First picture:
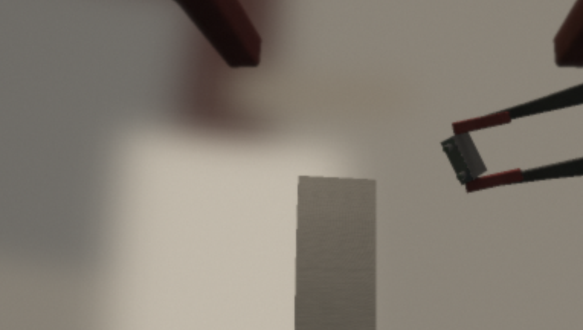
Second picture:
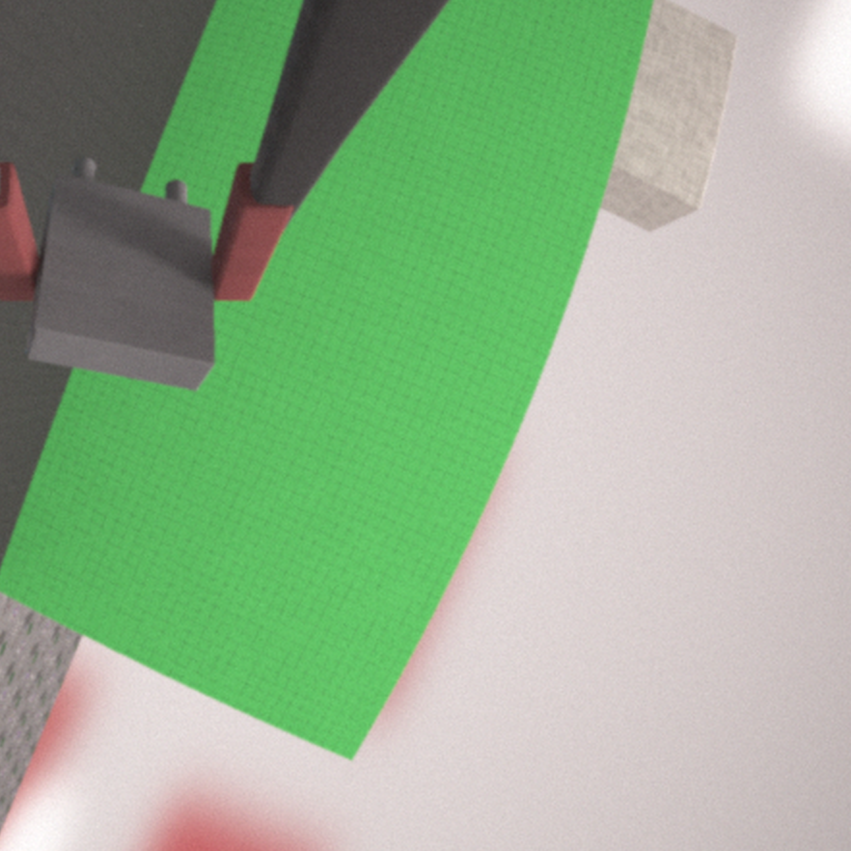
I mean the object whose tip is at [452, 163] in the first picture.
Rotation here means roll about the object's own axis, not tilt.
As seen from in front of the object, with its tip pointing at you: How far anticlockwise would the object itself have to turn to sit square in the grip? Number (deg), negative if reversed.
-16

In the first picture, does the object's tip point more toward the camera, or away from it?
Toward

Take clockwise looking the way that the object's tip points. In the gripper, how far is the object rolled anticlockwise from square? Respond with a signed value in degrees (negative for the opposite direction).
-16

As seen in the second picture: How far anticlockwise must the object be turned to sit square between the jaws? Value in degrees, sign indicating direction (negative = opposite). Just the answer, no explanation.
16
